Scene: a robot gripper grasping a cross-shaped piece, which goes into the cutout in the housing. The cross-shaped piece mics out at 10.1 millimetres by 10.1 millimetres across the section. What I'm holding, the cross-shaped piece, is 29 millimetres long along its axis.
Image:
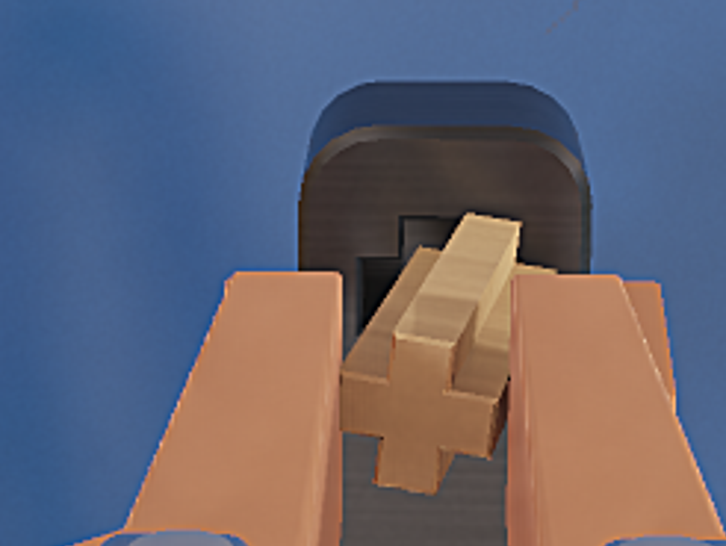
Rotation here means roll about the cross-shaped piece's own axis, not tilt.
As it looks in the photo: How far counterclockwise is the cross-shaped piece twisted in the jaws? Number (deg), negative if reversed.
-7
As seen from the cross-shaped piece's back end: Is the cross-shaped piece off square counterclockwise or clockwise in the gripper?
Clockwise
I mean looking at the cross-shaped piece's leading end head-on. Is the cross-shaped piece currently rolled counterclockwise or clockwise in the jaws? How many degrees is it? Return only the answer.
Counterclockwise, 7 deg
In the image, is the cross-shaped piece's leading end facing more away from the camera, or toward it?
Away
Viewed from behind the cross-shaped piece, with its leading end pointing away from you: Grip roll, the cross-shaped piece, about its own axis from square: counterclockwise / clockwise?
Clockwise
